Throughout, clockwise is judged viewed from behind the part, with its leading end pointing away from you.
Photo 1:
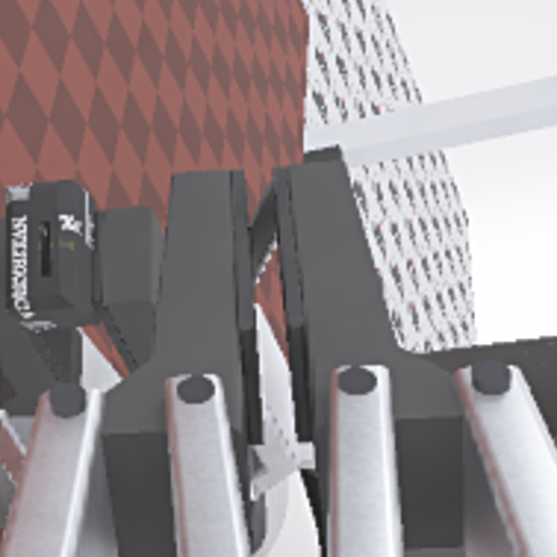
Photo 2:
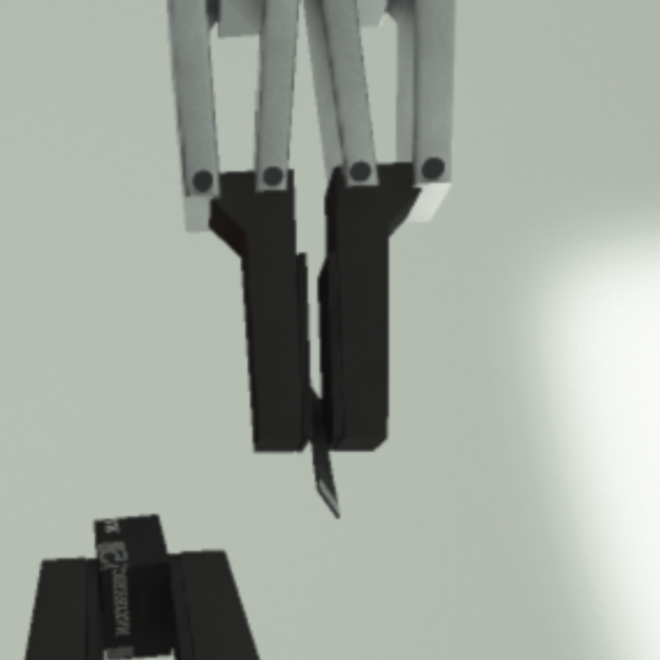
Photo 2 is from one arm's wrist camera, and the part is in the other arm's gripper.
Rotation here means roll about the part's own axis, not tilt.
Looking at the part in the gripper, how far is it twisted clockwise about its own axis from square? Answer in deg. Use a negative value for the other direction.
+31
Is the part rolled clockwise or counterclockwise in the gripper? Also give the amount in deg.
31° clockwise
